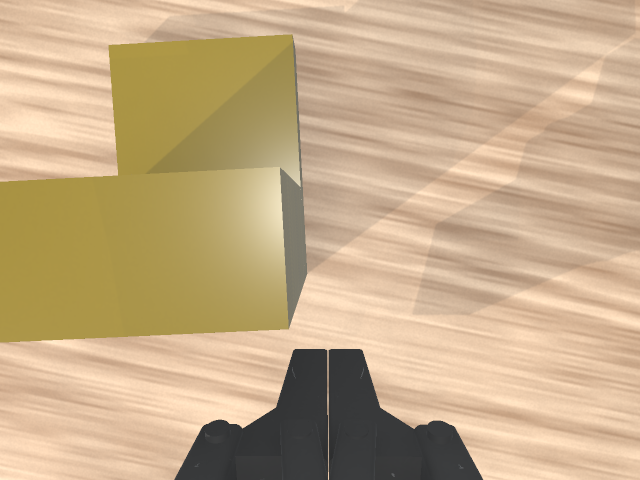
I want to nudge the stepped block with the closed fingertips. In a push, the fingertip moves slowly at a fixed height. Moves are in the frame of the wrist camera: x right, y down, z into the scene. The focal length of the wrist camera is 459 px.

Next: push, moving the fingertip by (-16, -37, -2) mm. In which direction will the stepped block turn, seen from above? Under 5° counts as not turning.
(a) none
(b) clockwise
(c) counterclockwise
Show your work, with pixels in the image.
The push goes from (328, 389) to (264, 247).
In the image, it goes mostly up.
The center of mass is at (194, 211).
The push's line passes right of the center of mass.
Pushing up, right of the center of mass, turns it counterclockwise.
Answer: c

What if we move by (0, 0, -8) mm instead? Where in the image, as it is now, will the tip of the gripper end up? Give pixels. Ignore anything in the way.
(328, 400)
